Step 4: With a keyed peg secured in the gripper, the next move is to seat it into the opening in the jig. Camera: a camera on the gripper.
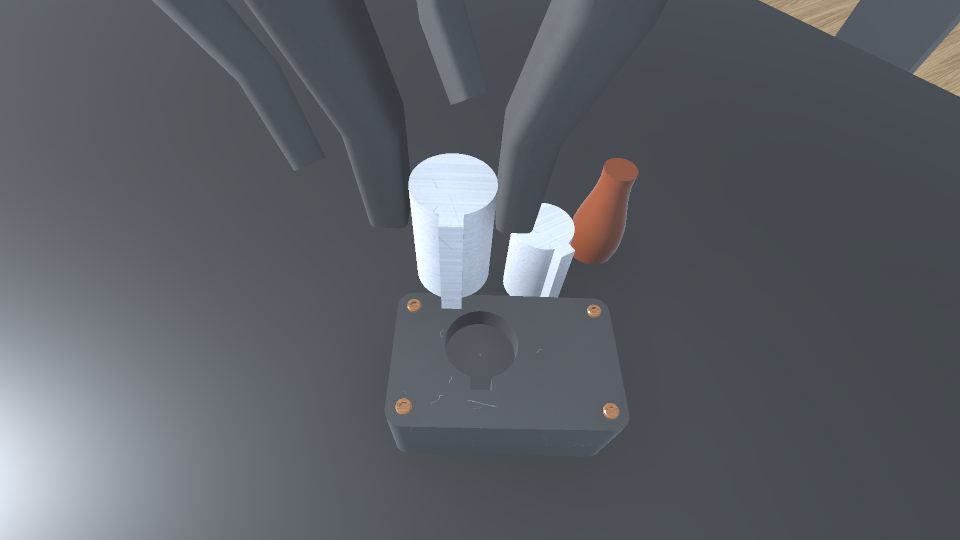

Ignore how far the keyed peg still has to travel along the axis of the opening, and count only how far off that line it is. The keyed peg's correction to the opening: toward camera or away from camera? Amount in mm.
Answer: Toward camera, 20.5 mm.
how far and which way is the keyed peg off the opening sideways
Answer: 10.4 mm left
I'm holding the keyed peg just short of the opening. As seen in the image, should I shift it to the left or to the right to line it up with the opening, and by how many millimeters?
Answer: To the right, 10.4 mm
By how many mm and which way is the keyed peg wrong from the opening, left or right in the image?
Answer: 10.4 mm left
